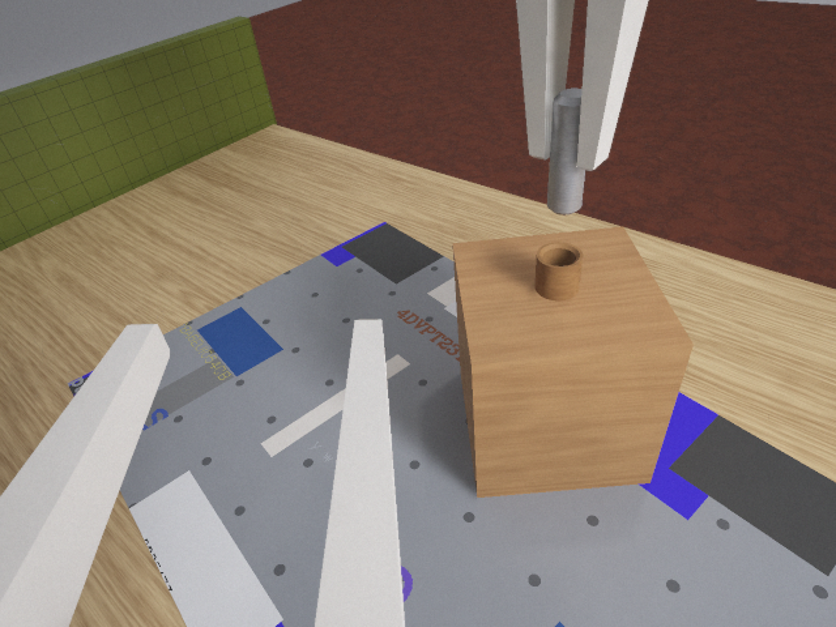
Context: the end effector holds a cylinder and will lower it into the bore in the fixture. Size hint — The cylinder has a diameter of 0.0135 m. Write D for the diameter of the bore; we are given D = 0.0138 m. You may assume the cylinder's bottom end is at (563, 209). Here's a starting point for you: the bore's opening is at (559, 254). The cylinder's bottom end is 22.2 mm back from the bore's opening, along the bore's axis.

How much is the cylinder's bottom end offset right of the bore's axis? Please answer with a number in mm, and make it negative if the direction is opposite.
0.1
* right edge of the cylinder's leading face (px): (575, 209)
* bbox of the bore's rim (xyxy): [543, 245, 576, 264]
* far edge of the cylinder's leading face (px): (564, 203)
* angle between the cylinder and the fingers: 0°
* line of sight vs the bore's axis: 55°
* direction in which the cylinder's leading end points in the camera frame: [0.09, 0.76, 0.65]
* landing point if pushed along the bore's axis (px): (559, 254)
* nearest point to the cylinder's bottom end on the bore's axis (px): (563, 209)
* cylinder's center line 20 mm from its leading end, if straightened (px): (567, 162)
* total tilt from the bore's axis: 0°
